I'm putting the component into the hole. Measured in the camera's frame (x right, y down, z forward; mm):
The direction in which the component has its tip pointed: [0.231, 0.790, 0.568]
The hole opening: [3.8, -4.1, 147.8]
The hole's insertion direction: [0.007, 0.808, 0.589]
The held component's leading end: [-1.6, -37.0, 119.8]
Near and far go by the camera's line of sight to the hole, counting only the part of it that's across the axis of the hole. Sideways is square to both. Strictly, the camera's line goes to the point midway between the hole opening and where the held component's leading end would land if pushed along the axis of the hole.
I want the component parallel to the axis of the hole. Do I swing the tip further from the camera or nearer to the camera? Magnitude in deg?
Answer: 0°

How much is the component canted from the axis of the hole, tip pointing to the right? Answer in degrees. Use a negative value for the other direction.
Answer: 13

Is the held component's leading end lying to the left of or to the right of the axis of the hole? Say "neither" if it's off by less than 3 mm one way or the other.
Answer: left

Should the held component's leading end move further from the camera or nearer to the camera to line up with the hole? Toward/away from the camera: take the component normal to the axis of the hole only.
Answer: further
